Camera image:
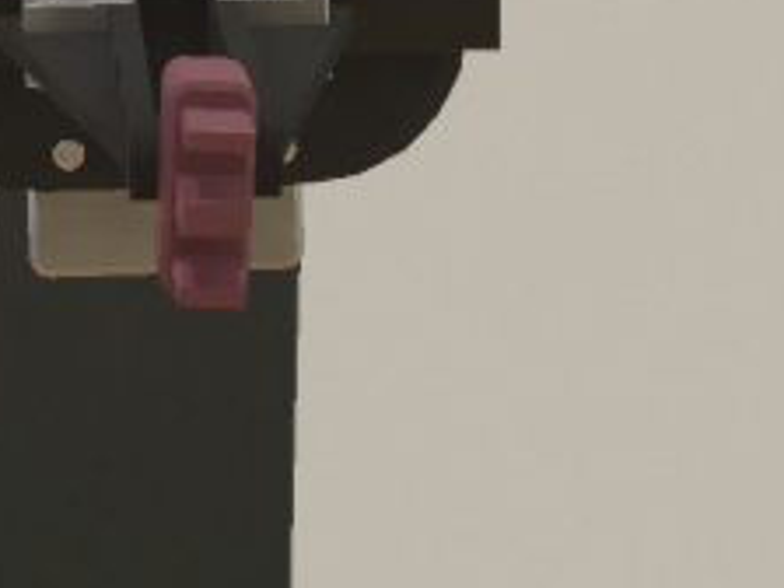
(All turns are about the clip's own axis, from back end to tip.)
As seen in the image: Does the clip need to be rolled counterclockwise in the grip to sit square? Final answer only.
Yes
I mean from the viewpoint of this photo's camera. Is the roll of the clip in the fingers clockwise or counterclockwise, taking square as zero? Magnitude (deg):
Clockwise, 4.4°
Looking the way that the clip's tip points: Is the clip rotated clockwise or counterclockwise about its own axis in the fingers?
Counterclockwise
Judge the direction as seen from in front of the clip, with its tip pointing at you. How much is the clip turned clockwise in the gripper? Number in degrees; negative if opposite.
+4.4
